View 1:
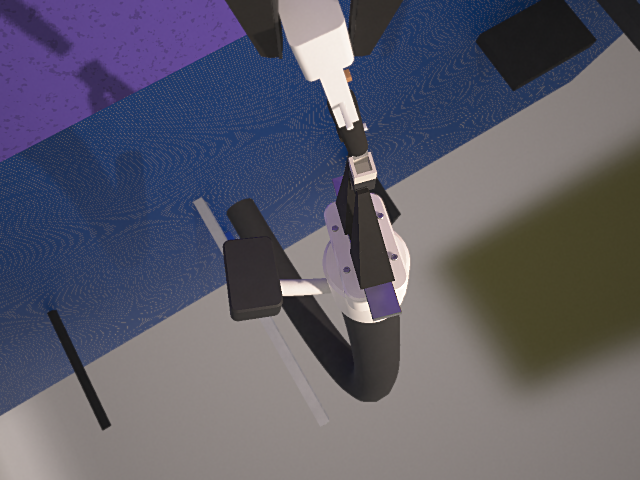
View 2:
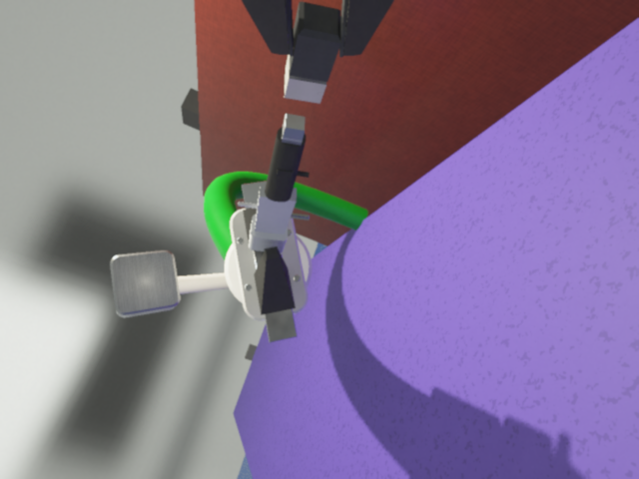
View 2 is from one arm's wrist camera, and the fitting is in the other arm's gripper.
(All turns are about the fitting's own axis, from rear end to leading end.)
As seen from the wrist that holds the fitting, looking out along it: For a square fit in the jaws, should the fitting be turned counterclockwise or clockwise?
clockwise

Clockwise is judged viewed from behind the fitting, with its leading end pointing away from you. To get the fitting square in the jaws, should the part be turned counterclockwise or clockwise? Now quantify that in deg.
16 degrees clockwise

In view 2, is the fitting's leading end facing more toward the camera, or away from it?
toward

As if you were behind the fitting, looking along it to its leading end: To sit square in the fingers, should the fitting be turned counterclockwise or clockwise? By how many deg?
16 degrees clockwise

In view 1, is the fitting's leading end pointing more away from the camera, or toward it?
away

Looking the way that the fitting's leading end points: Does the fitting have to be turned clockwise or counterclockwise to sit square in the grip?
clockwise
